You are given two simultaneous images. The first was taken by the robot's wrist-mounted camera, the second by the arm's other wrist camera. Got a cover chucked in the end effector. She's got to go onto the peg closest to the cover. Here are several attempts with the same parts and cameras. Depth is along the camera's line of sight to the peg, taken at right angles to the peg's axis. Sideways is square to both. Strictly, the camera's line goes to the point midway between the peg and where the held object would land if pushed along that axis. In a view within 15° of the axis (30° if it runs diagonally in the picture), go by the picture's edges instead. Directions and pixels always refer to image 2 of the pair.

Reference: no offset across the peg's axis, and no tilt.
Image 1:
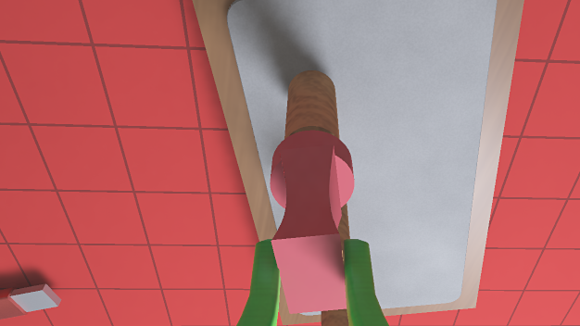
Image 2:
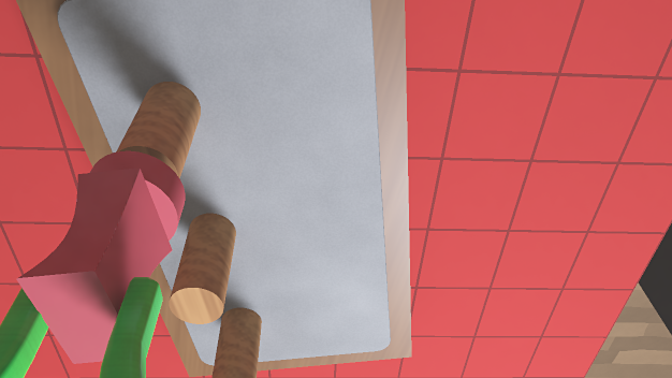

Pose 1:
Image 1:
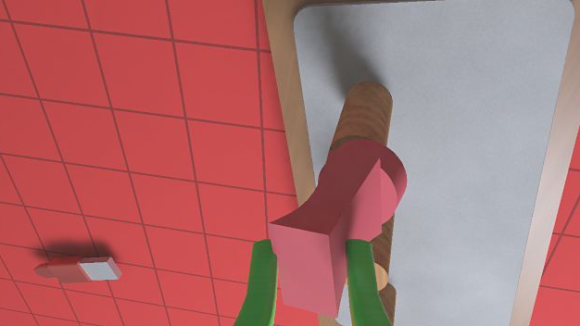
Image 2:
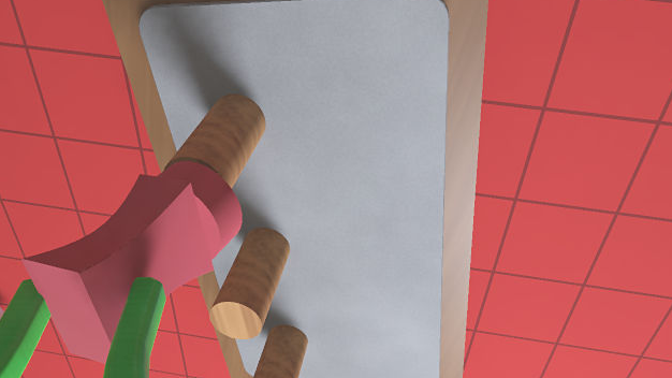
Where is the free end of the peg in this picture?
(194, 185)
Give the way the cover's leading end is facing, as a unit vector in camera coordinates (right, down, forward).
[0.38, -0.56, 0.74]
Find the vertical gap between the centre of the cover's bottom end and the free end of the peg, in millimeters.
7

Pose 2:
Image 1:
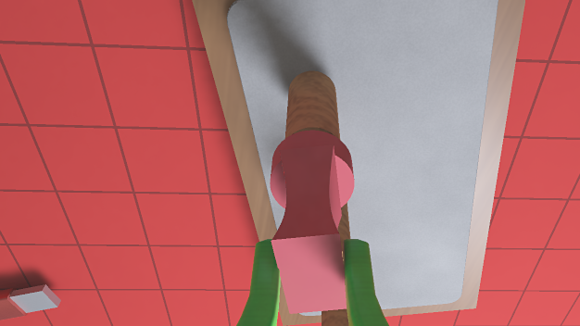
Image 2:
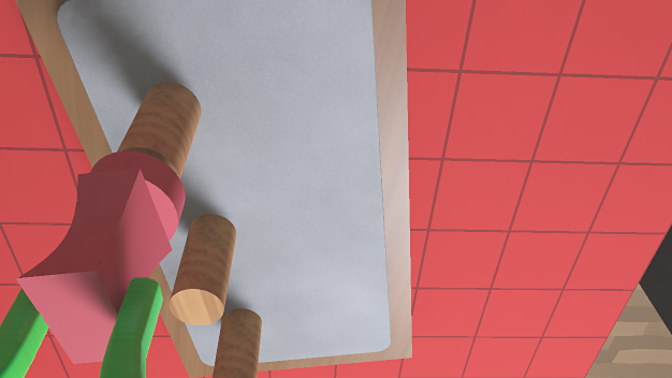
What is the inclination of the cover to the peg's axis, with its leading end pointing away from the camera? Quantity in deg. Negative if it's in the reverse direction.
0
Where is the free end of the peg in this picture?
(144, 176)
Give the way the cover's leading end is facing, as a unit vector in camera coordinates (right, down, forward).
[-0.04, -0.65, 0.76]
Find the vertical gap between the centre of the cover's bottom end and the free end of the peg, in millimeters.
7

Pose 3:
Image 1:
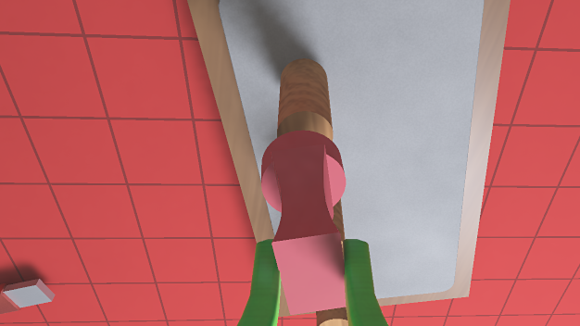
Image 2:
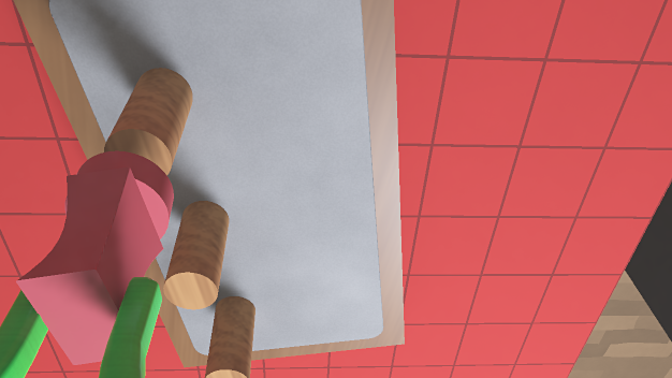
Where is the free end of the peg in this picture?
(138, 158)
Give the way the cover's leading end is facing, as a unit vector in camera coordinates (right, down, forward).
[-0.11, -0.65, 0.76]
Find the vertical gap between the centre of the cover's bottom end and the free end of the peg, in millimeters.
12
